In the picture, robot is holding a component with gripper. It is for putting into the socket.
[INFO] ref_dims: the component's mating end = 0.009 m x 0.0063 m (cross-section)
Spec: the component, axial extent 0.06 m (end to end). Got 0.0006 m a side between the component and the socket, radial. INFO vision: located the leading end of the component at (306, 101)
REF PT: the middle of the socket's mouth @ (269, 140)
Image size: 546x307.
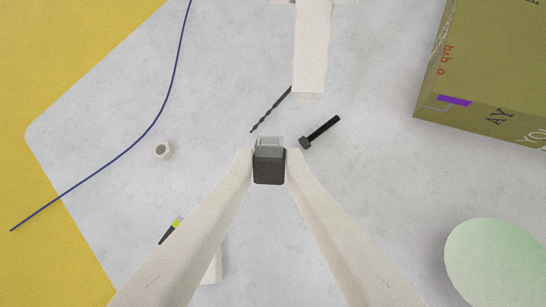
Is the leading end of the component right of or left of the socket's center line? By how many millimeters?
right, 18.8 mm
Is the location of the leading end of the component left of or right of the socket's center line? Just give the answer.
right
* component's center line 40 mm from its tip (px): (314, 6)
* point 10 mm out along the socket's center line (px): (269, 124)
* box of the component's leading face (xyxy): [298, 99, 316, 103]
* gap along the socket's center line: 22.9 mm
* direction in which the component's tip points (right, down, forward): [-0.01, 0.90, 0.44]
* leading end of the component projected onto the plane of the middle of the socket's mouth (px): (303, 141)
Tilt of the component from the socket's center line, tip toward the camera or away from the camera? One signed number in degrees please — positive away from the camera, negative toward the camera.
-6
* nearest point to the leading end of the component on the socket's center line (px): (269, 100)
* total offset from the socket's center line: 18.8 mm
